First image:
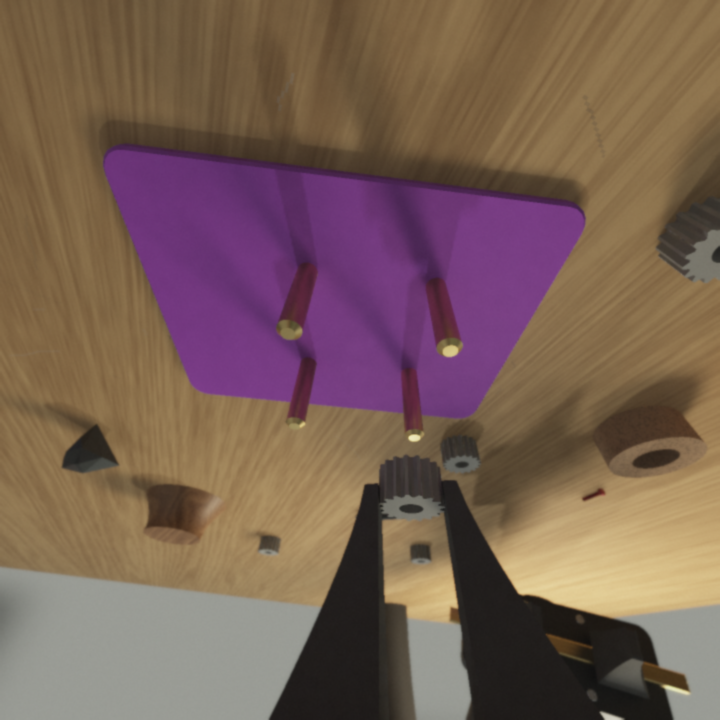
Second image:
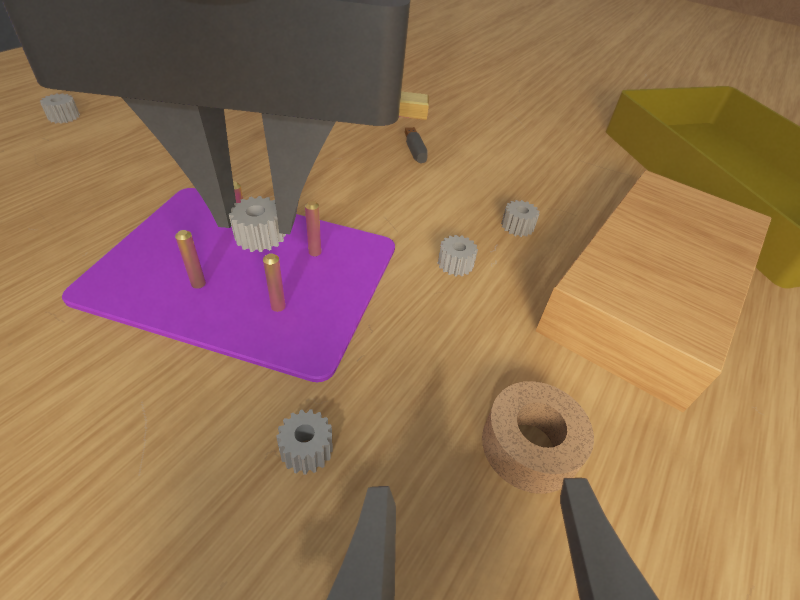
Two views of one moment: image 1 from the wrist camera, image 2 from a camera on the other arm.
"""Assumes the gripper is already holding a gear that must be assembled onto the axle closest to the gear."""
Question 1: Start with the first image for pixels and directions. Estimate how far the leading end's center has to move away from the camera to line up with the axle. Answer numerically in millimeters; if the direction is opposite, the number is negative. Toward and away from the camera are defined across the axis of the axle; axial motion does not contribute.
-1.0
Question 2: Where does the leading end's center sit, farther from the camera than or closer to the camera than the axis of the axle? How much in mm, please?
Farther, 1.0 mm
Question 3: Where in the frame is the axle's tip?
(414,438)
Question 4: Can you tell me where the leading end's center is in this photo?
(409,469)
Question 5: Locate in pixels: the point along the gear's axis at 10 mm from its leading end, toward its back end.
(410,497)
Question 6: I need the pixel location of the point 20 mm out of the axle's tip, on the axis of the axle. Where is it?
(418,488)
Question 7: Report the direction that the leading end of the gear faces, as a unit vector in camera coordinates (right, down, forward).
[0.07, -0.70, 0.71]
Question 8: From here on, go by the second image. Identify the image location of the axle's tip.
(270,256)
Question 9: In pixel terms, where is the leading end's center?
(260,236)
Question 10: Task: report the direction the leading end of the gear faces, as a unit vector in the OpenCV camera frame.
[-0.05, 0.69, 0.72]
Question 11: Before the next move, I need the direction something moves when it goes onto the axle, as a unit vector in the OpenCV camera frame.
[-0.08, 0.69, 0.72]
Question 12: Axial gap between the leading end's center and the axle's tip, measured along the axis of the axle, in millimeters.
12.7 mm
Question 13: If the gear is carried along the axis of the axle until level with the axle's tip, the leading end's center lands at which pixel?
(264,257)
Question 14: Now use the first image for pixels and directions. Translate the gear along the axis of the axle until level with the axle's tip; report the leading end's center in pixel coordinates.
(407,439)
